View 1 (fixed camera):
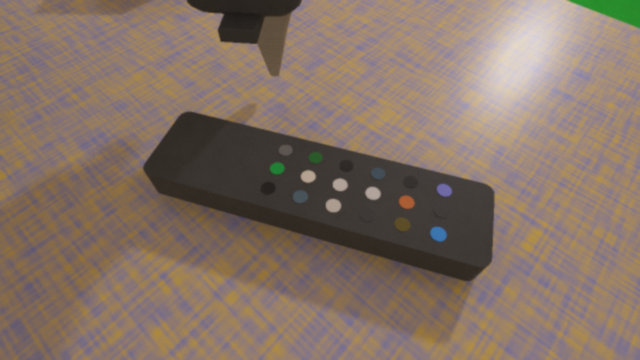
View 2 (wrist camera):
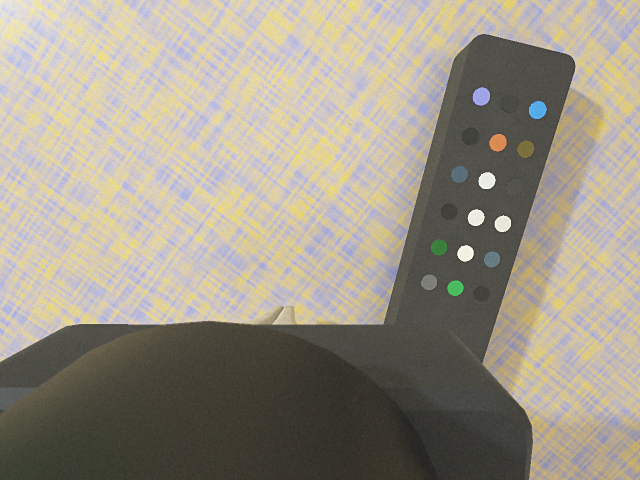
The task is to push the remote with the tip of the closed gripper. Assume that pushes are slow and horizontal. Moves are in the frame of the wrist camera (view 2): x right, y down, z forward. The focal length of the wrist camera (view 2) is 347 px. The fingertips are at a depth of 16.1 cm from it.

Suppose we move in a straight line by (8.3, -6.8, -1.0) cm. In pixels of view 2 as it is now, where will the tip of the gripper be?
(473, 157)

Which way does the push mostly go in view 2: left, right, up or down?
right

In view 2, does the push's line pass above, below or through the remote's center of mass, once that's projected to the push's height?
Above it

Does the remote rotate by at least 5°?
Yes.
